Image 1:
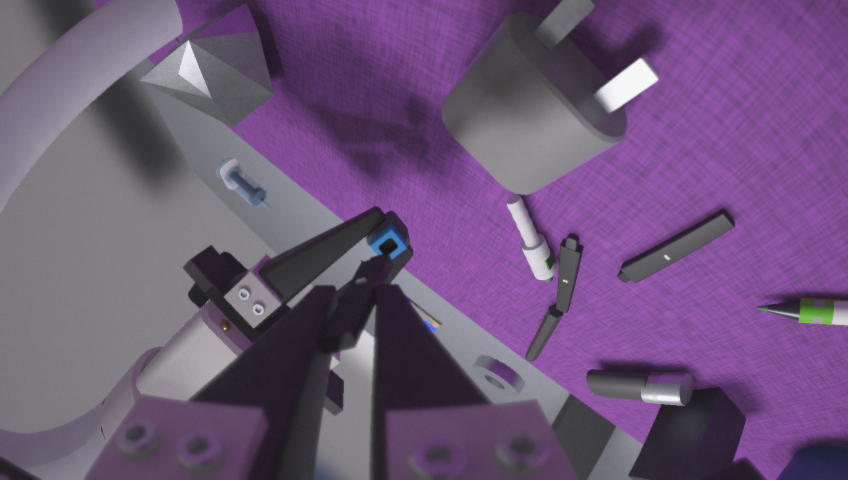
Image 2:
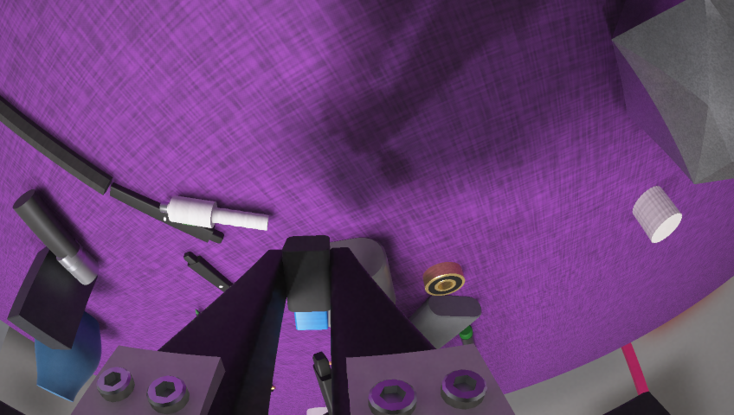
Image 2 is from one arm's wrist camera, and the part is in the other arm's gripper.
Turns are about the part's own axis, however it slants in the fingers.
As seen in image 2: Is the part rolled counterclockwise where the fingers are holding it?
no
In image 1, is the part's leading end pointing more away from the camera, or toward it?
away
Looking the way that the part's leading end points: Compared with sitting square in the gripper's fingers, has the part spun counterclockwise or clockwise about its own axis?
counterclockwise
